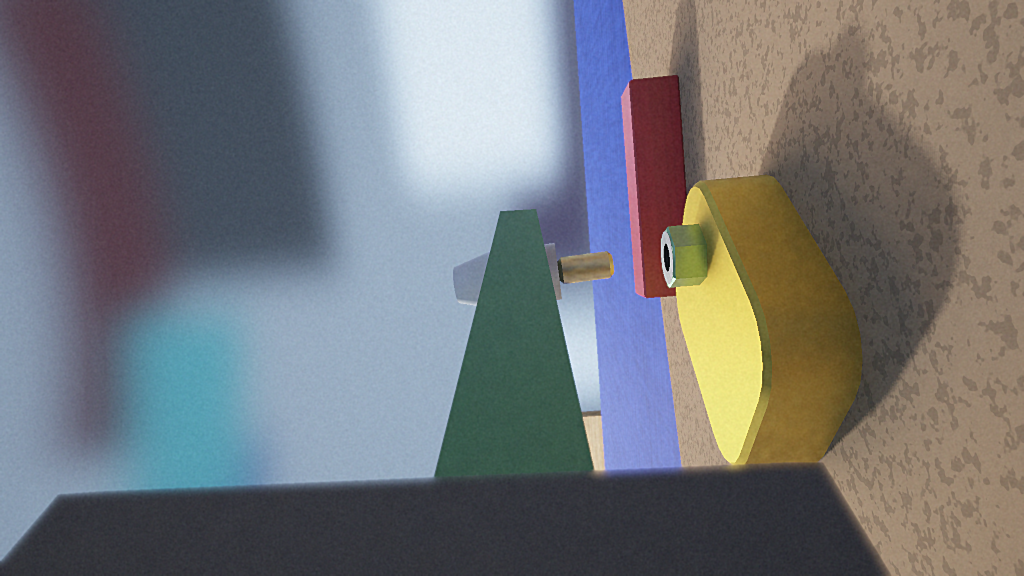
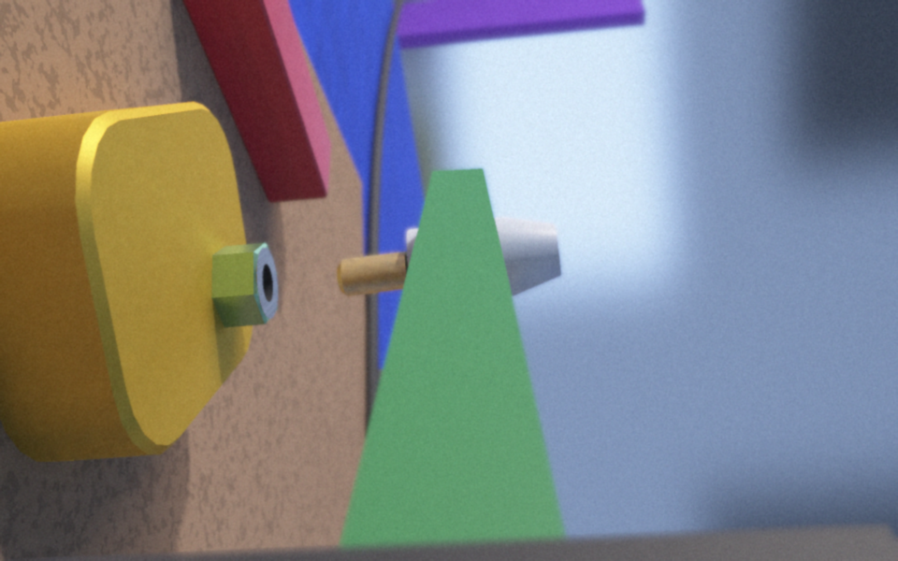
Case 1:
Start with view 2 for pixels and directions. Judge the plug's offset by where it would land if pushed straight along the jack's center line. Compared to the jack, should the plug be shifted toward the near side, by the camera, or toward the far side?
Toward the far side, 0.6 mm.

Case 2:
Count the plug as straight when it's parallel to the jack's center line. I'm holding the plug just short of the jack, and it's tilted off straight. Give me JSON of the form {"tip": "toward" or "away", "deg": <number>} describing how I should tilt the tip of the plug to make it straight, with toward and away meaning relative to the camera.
{"tip": "toward", "deg": 1.6}

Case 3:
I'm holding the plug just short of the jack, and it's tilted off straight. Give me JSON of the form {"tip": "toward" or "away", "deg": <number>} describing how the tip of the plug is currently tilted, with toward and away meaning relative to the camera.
{"tip": "away", "deg": 1.6}

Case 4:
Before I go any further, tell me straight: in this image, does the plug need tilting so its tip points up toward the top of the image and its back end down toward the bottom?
Yes

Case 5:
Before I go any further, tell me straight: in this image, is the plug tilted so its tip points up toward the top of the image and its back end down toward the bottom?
No
